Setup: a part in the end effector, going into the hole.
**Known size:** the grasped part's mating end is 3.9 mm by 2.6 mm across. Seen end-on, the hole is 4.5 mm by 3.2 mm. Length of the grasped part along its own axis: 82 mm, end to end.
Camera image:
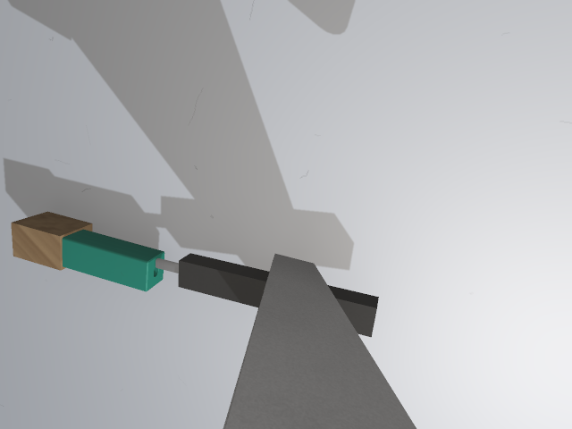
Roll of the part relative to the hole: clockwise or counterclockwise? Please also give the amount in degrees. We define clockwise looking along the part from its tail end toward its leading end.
Hard to tell from this view: somewhere between 14° clockwise and 30° counterclockwise. A closer look or another angle would help.
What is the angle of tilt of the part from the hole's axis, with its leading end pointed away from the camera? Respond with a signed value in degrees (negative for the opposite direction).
5
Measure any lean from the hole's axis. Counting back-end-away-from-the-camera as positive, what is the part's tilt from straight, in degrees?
-5 degrees
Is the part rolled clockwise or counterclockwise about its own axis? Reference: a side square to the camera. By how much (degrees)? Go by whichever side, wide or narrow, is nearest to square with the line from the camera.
Hard to tell from this view: probably between 4° counterclockwise and 48° counterclockwise. A closer look or another angle would help.
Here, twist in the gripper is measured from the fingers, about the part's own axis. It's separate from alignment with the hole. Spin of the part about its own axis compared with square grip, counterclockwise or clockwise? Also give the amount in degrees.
Can't tell exactly from this view: somewhere between 31° clockwise and 13° counterclockwise. A closer look or another angle would help.
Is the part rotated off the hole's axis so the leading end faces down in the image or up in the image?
down
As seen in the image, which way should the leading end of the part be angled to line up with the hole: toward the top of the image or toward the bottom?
top
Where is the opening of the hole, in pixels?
[156, 271]
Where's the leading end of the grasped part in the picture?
[157, 263]
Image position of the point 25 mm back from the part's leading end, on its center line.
[216, 277]
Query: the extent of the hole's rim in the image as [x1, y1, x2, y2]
[153, 265, 158, 276]
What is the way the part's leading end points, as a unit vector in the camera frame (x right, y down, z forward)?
[-0.95, -0.18, 0.26]
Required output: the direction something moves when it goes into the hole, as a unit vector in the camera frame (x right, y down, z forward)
[-0.96, -0.23, 0.19]
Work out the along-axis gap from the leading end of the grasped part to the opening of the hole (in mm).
0.4
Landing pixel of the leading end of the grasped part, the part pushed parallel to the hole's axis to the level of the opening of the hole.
[156, 262]
